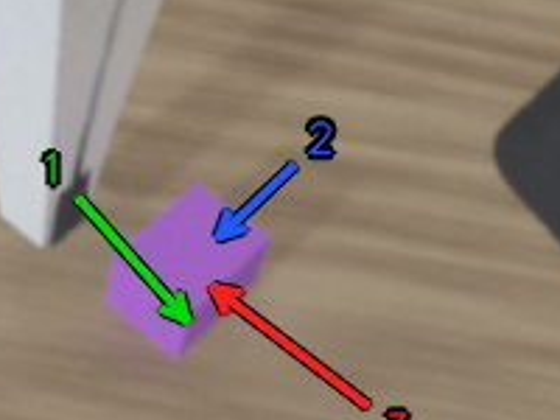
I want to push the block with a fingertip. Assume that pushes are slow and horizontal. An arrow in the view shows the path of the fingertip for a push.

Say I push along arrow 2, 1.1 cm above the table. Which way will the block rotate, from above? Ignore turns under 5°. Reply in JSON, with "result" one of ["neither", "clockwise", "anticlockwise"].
{"result": "neither"}
